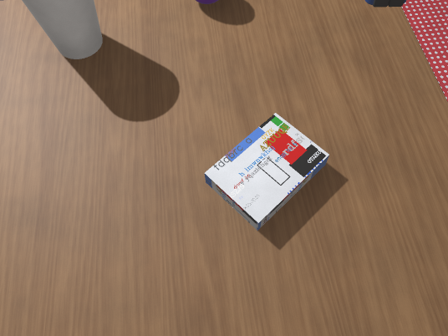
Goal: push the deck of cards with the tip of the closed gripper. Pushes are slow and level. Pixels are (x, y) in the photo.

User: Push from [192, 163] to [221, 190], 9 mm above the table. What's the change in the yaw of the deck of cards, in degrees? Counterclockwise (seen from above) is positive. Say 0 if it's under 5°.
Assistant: 24
